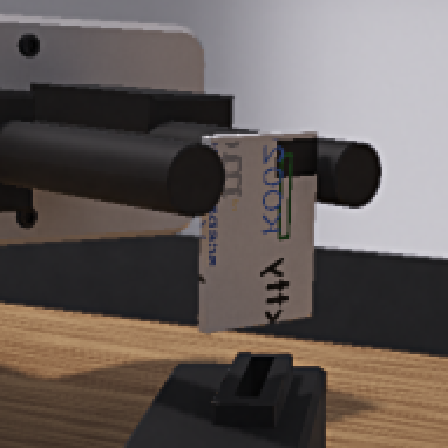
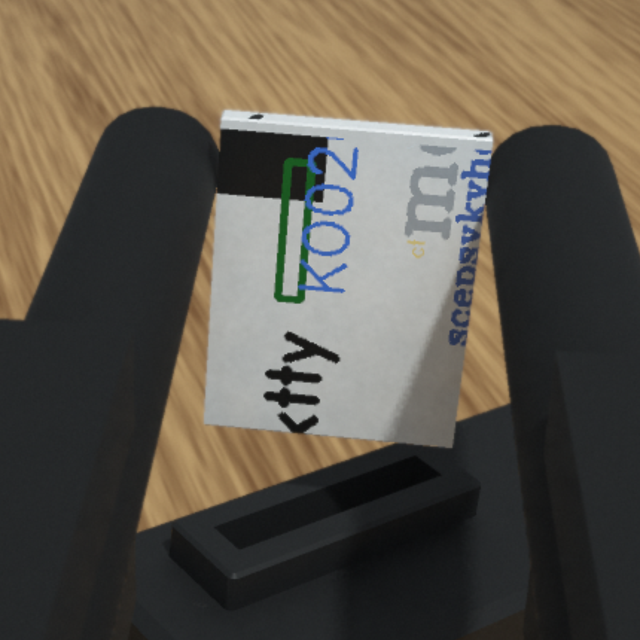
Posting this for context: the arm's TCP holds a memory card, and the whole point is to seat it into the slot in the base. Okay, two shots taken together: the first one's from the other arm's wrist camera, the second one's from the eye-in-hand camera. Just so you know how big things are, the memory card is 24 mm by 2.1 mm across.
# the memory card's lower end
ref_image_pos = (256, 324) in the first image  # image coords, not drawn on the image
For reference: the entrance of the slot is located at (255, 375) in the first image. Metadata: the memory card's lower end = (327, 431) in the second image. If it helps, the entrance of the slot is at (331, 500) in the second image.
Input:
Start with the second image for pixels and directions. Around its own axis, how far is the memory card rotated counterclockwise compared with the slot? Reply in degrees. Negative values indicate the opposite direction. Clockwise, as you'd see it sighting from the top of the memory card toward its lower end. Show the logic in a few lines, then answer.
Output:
Across its lower end, its midline runs from (204, 420) to (451, 443)
Matched to the slot, that would run from (227, 466) to (419, 399)
So it's rolled about 41° clockwise
Final answer: -41

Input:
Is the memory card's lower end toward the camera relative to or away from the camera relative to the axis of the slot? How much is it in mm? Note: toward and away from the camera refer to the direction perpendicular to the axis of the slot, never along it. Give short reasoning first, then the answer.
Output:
The second image: lower end at (327, 431), slot at (331, 500)
The first image: lower end at (256, 324), slot at (255, 375)
Let g be the gap along the axis, d the offset away from the second image's camera, and s the offset to the right in the second image
s ≈ -1.3 mm
In the second image it looks 6.4 mm out along the axis: 0.83 g + 0.56 d = 6.4
In the first image it looks 8.8 mm out along the axis: 0.96 g - 0.2 d - 0.17 s = 8.8
Solving: g = 8.6 mm, d = -1.4 mm
Final answer: 1.4 mm toward

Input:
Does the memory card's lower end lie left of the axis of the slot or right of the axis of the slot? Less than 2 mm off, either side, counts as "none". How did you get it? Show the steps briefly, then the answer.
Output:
Lower end at (327, 431), slot at (331, 500)
Gap along the axis ≈ 8.6 mm
Pushed straight in, it lands at (318, 505)
Its miss has a component of 13.0 px left
Scale that way ≈ 10.09 px/mm
Offset = 13.0 / 10.09 = 1.3 mm
Final answer: none

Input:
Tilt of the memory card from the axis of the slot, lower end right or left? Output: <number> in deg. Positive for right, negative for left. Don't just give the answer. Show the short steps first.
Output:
Lower end at (327, 431)
30 mm back along its center line: (354, 144)
If it were straight, that would be at (364, 146)
The difference has a component of 9.8 px left
At about 11.25 px/mm, that's 9.8 / 11.25 = 0.9 mm
Its top leans asin(0.9 / 30) = 2° that way, so its lower end points right
Final answer: 2
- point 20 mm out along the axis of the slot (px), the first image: (255, 259)
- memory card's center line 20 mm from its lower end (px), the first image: (259, 206)
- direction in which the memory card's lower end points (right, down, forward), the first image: [-0.03, 0.97, 0.25]
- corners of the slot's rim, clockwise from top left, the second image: (213, 526), (415, 455), (442, 475), (239, 550)
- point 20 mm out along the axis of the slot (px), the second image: (355, 324)
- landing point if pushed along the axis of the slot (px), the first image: (256, 373)
